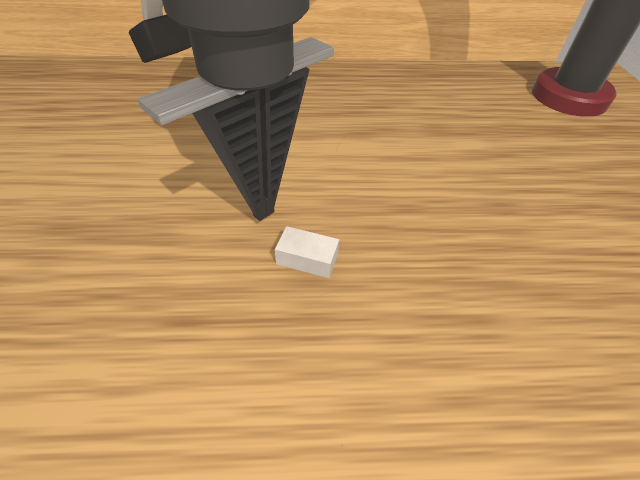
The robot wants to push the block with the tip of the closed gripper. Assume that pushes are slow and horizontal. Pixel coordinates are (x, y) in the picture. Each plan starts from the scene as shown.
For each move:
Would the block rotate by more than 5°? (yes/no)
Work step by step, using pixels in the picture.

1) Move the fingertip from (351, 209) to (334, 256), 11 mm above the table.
Center of mass: (307, 251)
Looking along the push, its line passes 21 mm left of the center of mass.
Pushing on the left turns it clockwise.
Answer: yes

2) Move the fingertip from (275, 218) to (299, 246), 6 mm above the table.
Center of mass: (307, 251)
The line of the push goes through the center of mass.
The fingertip meets that side 35° from head-on, so it slides along it, and the force ends up right of the center of mass.
That turns it counterclockwise.
Answer: yes
